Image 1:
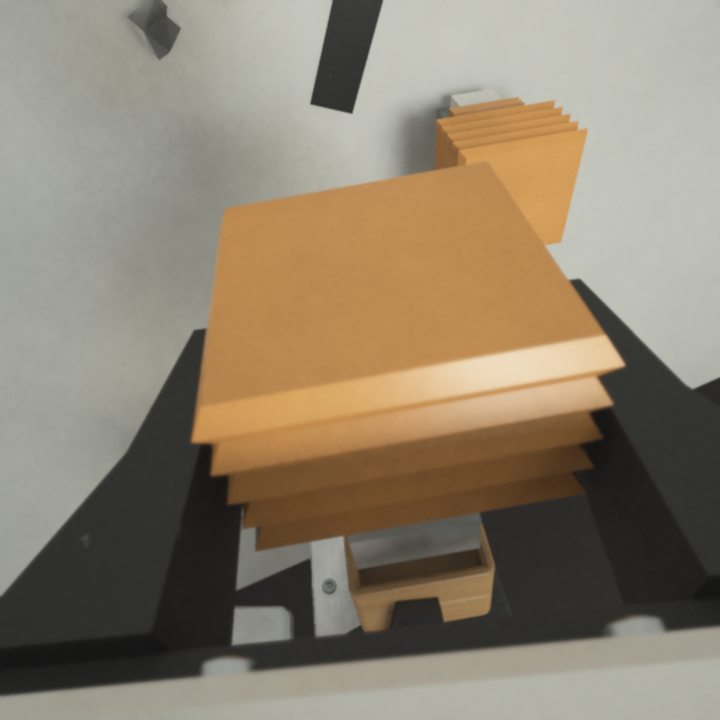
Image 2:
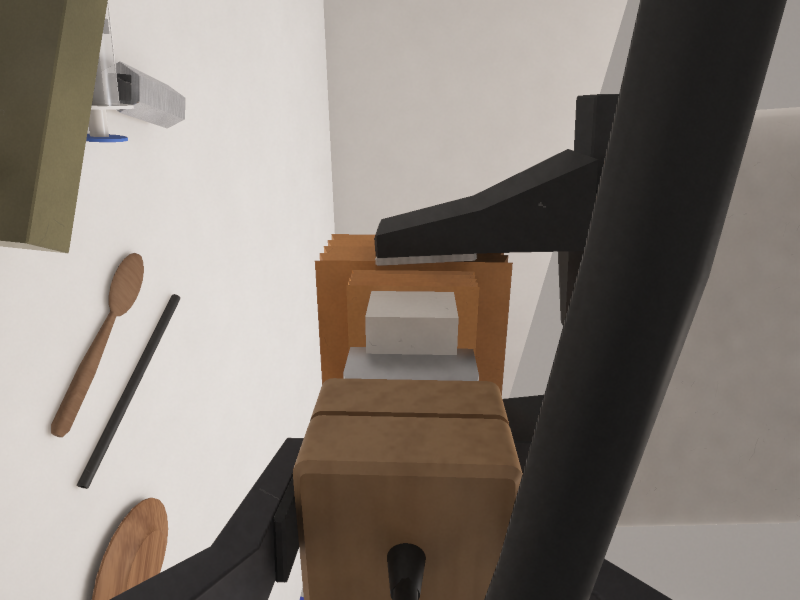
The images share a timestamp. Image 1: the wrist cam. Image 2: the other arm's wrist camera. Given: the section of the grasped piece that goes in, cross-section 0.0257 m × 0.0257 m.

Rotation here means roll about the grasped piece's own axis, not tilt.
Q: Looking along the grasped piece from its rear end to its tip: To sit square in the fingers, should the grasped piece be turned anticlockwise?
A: no
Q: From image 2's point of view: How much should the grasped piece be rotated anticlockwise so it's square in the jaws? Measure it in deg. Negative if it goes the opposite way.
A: 4
